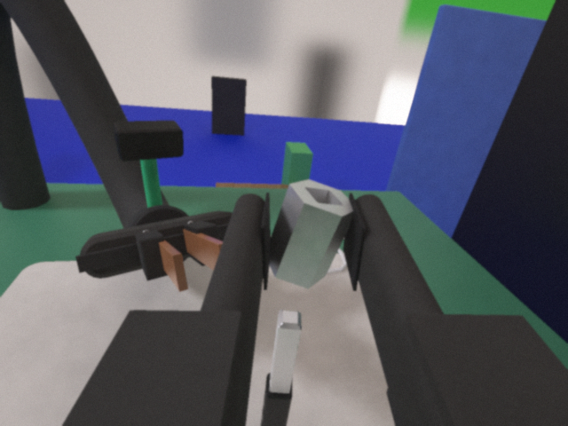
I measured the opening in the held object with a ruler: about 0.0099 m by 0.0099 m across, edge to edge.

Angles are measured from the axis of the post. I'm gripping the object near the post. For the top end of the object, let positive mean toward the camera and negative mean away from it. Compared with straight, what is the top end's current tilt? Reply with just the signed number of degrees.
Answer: -2
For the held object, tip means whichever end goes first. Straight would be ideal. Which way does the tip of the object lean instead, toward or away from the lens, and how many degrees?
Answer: Toward the lens, 2°
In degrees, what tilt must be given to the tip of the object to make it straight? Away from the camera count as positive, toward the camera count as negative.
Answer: +2°
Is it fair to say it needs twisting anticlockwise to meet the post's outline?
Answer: No
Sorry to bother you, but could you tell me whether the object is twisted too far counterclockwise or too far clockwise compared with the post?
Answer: Counterclockwise
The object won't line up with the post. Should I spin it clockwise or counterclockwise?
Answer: Spin it 23° clockwise.
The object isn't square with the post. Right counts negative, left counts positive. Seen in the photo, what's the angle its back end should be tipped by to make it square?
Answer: 11°
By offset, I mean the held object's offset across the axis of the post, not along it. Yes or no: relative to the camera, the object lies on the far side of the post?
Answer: No
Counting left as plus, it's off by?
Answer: 1 mm
